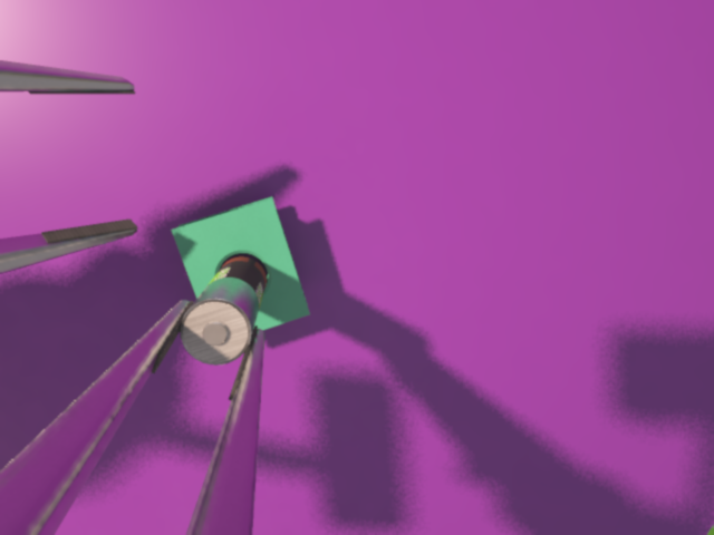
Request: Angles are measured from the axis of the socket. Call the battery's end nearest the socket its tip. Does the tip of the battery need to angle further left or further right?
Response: Further left
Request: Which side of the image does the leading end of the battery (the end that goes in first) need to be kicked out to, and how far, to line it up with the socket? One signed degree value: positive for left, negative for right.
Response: 3°
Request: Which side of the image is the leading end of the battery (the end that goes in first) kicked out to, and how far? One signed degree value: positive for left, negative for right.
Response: -3°
